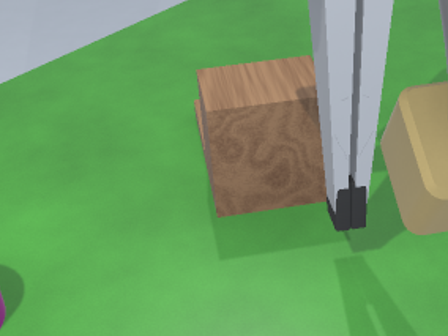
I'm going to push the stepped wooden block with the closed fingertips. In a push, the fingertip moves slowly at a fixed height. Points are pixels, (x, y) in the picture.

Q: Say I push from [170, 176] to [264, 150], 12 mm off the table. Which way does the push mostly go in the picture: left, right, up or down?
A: right

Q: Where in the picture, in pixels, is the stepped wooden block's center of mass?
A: [261, 133]

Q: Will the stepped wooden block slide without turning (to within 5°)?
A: Yes.
